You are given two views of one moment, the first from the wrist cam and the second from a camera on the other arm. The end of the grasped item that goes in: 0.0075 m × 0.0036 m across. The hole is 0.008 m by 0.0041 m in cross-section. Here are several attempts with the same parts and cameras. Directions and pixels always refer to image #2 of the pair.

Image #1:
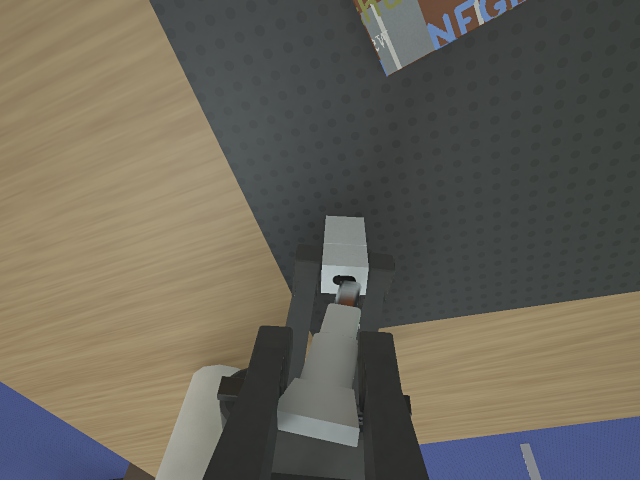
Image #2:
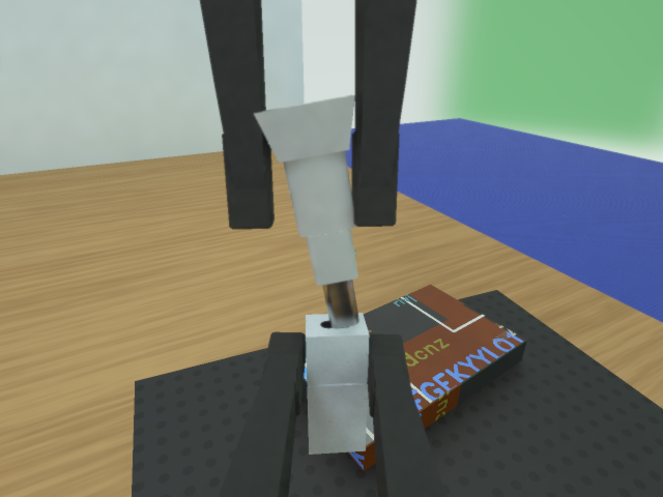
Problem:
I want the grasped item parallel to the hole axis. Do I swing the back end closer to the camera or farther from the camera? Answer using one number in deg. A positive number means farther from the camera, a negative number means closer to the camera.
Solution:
+3
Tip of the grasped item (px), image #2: (345, 323)
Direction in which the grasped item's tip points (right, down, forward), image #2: [0.16, 0.91, 0.38]
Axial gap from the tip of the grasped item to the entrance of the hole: 0.8 mm

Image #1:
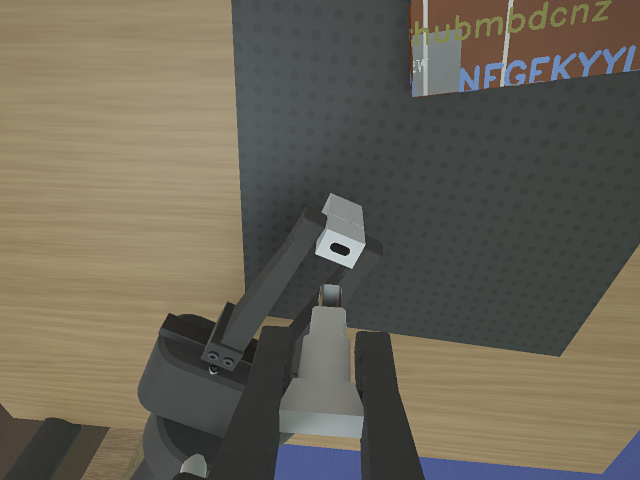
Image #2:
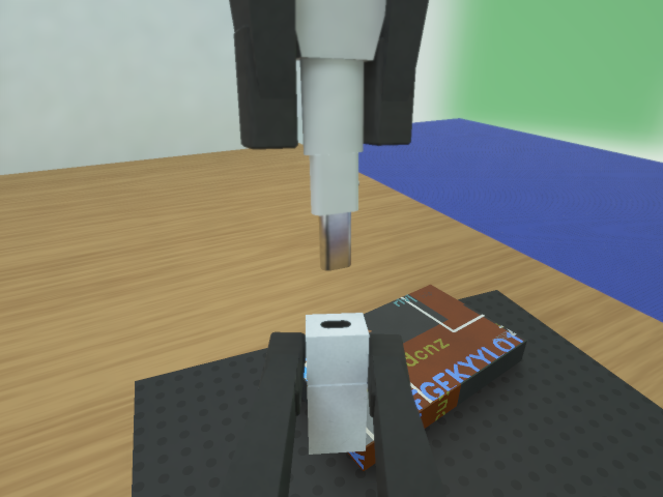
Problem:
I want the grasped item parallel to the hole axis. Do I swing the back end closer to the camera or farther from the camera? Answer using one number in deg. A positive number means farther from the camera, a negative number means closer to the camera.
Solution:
0
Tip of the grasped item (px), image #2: (335, 266)
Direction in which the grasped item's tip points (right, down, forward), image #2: [0.01, 0.94, 0.33]
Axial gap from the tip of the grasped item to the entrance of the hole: 18.2 mm
